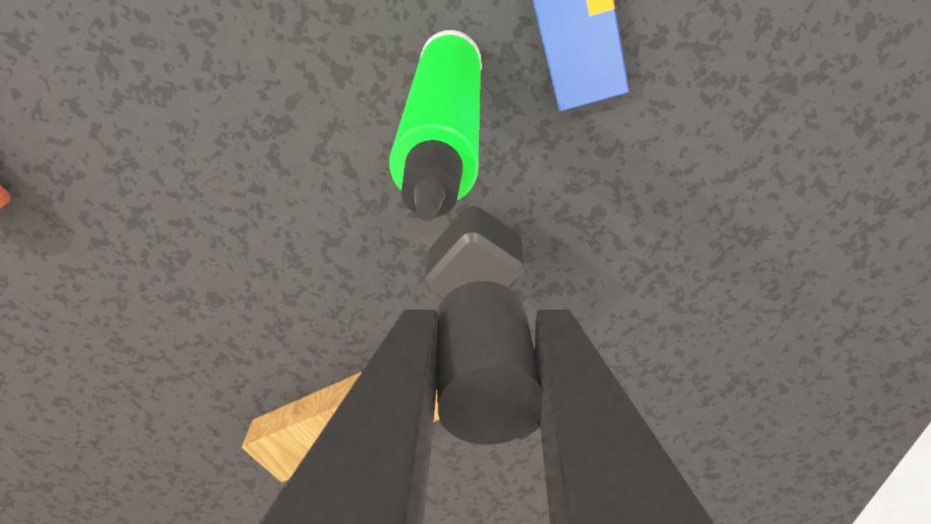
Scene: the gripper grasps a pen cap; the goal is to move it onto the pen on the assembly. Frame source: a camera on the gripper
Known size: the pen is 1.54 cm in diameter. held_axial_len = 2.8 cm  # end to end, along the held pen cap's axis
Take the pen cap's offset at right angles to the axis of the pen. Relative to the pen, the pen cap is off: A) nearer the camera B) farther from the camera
B
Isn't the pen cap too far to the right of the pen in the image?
Yes
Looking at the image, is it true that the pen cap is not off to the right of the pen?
No
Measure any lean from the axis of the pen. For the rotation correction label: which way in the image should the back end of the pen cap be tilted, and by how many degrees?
Left, 4°
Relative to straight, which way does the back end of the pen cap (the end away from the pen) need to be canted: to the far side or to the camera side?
Far side
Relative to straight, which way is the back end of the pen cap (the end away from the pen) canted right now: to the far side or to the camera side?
Camera side
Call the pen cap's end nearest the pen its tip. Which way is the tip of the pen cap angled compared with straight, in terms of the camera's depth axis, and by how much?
Away from the camera, 2°
